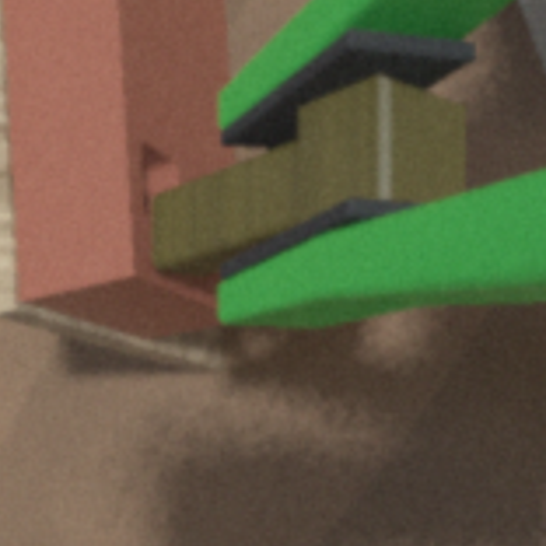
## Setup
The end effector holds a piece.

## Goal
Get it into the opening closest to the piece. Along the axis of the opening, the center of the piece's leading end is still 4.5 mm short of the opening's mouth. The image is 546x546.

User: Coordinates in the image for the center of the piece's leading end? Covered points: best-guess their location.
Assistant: (180, 235)
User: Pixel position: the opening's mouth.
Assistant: (161, 188)
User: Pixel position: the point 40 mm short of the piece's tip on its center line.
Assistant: (382, 171)
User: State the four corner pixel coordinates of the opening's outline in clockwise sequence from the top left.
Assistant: (140, 139), (175, 161), (180, 234), (145, 216)
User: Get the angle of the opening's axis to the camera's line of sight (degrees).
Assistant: 66 degrees
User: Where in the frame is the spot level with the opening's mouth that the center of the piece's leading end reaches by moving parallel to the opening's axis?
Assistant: (157, 241)
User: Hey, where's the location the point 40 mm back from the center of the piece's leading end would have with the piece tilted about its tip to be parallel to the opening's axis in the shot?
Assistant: (427, 174)
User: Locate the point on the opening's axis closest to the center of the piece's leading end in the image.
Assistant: (184, 181)
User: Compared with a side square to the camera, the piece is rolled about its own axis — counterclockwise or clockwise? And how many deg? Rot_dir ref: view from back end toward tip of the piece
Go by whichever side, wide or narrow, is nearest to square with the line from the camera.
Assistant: Clockwise, 21 degrees
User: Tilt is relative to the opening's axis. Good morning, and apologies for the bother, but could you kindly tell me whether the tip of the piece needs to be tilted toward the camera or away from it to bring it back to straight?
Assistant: Toward
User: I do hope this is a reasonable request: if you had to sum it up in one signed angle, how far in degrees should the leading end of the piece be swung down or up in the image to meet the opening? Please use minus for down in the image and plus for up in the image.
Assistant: +3°
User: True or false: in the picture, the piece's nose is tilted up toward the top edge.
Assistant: False
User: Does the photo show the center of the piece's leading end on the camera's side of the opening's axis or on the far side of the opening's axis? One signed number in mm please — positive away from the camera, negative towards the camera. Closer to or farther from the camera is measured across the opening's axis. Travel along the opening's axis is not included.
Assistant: -6.1
